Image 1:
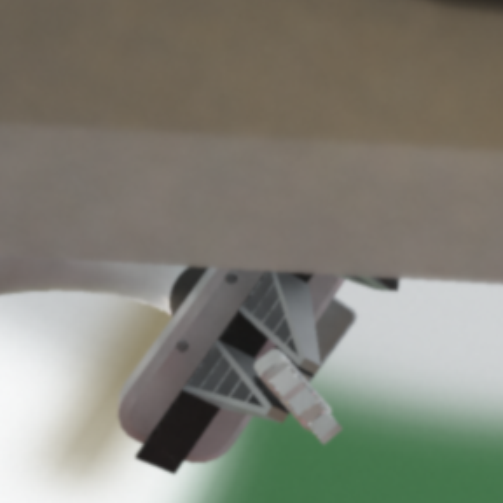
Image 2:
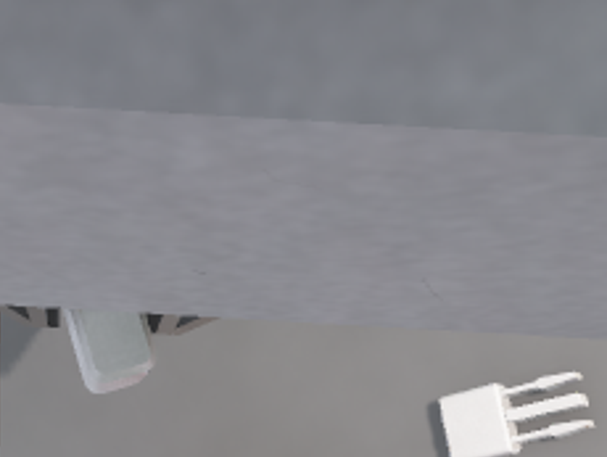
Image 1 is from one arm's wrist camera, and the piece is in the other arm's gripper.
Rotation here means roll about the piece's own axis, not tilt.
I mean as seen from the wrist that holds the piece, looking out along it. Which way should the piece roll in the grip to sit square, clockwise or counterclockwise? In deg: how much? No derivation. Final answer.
Clockwise, 20°

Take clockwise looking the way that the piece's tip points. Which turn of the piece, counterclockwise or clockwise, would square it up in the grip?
Clockwise

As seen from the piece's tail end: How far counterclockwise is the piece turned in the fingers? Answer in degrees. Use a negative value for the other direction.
20

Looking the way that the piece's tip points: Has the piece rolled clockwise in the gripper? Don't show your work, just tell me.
No
